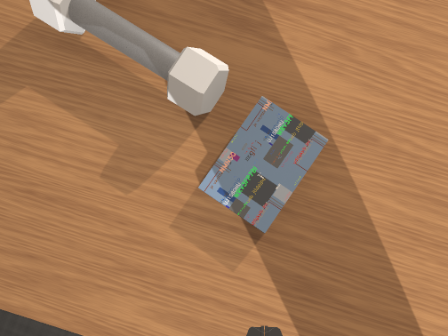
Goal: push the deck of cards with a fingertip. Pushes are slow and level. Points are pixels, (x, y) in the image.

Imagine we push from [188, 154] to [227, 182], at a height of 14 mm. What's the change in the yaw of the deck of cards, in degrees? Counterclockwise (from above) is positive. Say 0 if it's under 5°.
18
